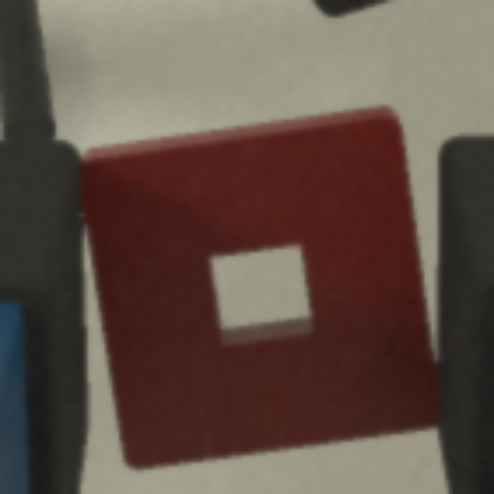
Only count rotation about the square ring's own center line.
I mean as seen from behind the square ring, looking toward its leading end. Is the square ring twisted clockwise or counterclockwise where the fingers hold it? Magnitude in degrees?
Counterclockwise, 8 degrees

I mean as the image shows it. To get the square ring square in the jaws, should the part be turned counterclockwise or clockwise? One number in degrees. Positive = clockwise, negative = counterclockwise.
+8
